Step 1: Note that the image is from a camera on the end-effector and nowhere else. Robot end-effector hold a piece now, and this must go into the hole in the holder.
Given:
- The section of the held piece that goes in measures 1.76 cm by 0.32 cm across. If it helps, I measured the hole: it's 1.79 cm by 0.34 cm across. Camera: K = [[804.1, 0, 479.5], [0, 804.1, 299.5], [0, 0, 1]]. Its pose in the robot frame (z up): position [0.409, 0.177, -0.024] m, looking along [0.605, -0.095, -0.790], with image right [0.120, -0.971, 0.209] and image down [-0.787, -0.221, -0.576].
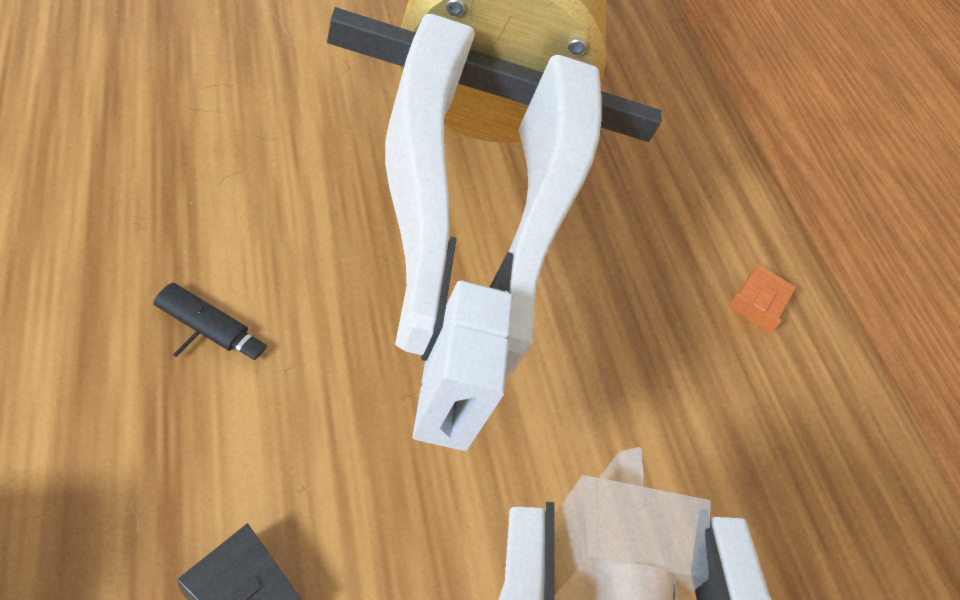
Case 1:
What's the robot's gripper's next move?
Swing the piece's back end 4.5° further from the camera, pivoting on its tip. Roll it 2.7° clockwise, as seen from its back end. Shift the piece 3.07 cm to the left. Then guide it straight in.
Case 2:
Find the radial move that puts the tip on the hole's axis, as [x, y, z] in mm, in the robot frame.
[-0.6, 29.8, -7.2]
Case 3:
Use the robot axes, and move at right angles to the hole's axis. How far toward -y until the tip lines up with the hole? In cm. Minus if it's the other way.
-2.98
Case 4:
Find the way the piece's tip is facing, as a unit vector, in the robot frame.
[1.00, 0.03, -0.08]
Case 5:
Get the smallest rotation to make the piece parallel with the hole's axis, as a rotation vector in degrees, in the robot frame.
[0, -5, 0]
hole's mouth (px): x=455, y=417
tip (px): x=615, y=468
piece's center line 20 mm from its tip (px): x=619, y=573
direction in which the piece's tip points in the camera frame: [0.07, -0.74, 0.66]
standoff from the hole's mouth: 0.81 cm
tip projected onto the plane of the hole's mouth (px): x=615, y=429
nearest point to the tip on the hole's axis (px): x=450, y=455
